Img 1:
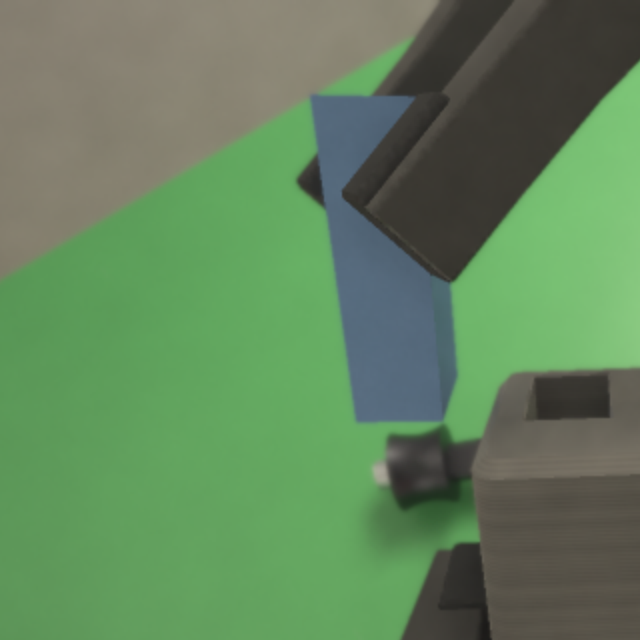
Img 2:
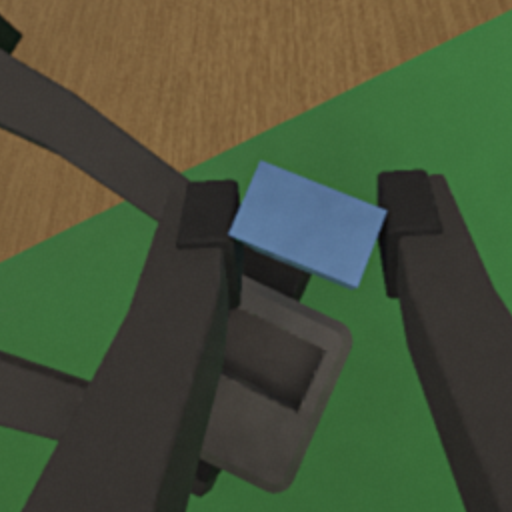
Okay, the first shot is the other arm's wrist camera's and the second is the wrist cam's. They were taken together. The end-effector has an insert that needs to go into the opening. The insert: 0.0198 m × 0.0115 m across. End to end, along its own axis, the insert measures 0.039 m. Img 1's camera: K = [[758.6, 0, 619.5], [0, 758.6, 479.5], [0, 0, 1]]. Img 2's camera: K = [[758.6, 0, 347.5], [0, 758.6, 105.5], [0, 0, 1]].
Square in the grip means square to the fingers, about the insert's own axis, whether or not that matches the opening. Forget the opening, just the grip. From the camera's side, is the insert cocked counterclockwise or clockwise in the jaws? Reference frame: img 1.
clockwise
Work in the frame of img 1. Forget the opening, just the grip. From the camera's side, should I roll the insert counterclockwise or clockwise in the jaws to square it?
counterclockwise
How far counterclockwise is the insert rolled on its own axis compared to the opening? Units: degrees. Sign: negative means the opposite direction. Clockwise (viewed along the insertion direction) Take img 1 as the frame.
3
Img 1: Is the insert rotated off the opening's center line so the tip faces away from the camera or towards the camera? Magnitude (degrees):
away, 1°
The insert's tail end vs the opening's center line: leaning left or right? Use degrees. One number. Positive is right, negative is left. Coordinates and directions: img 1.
2
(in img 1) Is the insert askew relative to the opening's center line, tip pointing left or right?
left
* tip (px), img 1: (411, 397)
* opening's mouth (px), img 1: (569, 394)
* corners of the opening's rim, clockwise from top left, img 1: (533, 375), (608, 372), (611, 416), (524, 419)
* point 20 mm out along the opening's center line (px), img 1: (561, 254)
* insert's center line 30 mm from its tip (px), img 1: (387, 177)
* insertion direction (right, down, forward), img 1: [0.03, 0.90, 0.43]
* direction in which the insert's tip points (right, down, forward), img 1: [-0.02, 0.90, 0.43]
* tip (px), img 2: (315, 242)
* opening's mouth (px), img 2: (263, 357)
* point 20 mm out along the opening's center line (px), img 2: (254, 361)
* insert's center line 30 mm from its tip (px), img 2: (310, 228)
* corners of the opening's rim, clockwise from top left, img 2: (229, 303), (325, 350), (298, 412), (200, 363)
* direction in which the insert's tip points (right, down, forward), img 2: [-0.02, 0.25, 0.97]
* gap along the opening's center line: 1 mm
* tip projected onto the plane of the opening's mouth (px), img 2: (315, 242)
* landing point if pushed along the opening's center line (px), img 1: (411, 400)
